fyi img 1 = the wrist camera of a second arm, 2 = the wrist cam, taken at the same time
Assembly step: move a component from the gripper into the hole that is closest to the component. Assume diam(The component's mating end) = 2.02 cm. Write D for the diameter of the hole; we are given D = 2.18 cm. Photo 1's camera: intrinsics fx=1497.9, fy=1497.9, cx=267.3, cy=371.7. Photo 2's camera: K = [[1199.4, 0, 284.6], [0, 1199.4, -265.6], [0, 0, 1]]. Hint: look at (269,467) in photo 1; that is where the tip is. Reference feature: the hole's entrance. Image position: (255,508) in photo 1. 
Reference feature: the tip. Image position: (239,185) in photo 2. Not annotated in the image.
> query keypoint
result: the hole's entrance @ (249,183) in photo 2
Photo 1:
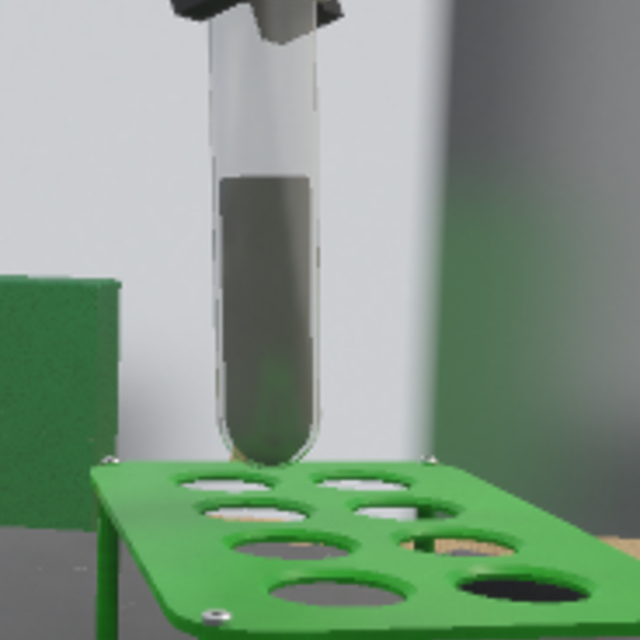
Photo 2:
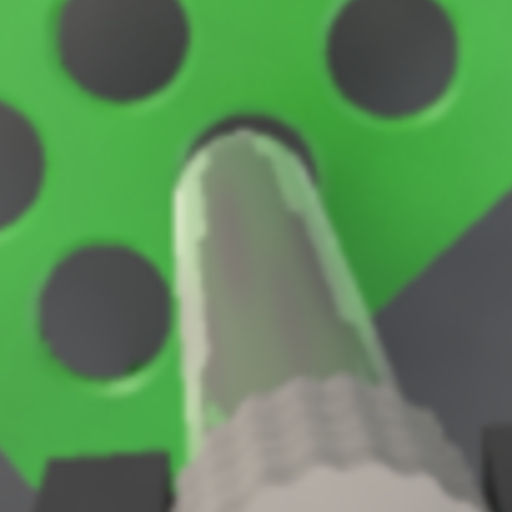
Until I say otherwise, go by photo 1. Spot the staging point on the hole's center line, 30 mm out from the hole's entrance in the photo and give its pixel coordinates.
(260,356)
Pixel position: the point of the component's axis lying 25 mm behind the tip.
(267,341)
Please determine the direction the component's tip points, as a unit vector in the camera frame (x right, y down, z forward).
[0.02, 0.98, 0.20]
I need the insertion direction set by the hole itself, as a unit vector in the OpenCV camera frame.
[-0.03, 0.99, 0.10]
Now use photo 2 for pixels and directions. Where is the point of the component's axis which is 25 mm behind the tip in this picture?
(253,245)
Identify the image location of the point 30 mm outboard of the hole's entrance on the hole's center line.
(243,254)
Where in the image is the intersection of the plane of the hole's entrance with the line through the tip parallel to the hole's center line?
(241,169)
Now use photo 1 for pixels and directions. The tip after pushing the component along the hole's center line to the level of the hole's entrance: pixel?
(268,509)
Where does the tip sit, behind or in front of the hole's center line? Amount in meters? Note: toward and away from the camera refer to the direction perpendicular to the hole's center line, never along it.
behind, 0.0001 m
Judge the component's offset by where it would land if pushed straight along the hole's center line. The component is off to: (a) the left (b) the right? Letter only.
b
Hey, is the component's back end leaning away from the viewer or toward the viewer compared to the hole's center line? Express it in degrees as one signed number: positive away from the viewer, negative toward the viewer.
-5.6
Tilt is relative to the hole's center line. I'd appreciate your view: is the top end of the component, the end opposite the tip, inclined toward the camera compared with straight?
Yes
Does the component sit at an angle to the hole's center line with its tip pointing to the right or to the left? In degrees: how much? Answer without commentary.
right, 2.9 deg
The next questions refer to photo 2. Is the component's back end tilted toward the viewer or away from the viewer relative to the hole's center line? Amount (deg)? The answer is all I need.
toward, 0.7 deg
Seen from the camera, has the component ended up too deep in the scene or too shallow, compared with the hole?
Too shallow
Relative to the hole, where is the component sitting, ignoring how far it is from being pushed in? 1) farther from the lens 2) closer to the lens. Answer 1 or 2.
2
